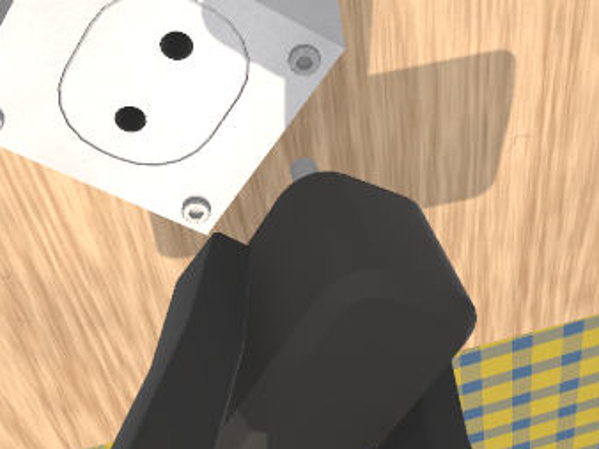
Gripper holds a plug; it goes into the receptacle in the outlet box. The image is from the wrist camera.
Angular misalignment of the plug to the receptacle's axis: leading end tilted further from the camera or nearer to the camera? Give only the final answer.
further
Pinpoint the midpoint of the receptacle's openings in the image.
(153, 83)
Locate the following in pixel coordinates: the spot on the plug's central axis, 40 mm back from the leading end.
(339, 388)
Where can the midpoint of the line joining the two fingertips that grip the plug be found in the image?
(314, 312)
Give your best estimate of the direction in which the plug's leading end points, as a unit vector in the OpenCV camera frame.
[-0.24, -0.63, 0.74]
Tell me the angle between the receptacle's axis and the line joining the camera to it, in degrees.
34 degrees
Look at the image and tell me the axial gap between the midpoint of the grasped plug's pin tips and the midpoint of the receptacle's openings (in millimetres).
37.4 mm
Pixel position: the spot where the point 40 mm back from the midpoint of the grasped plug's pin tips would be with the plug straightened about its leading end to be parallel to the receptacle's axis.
(279, 399)
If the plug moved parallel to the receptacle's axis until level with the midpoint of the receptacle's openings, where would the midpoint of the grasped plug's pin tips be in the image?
(267, 84)
